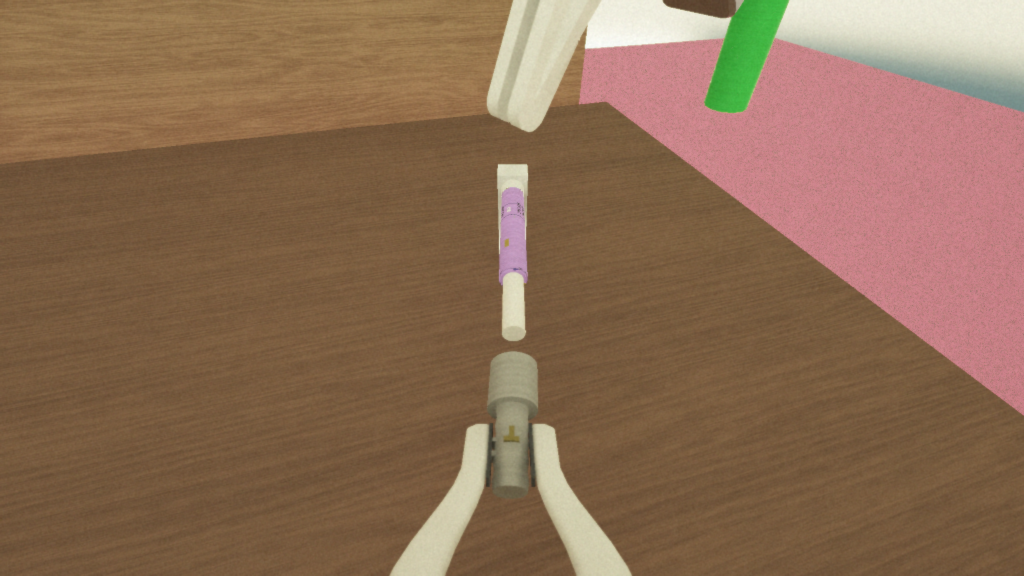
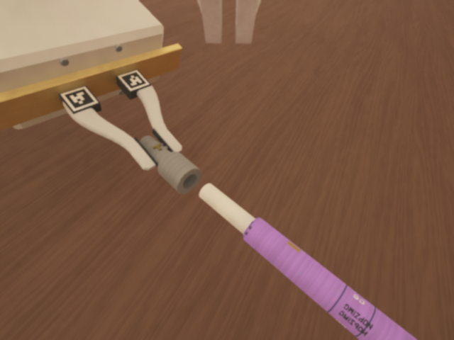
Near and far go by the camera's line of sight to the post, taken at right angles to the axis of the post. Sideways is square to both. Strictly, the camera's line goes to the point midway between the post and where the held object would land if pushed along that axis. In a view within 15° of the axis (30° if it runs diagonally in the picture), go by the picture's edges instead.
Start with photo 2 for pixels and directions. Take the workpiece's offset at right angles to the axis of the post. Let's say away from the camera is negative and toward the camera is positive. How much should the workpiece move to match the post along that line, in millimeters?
+3 mm

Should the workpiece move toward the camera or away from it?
toward

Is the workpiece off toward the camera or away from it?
away

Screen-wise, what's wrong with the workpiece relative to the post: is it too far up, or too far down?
It's too far down on the screen.

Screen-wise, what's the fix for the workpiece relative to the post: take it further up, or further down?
Take it further up on the screen.
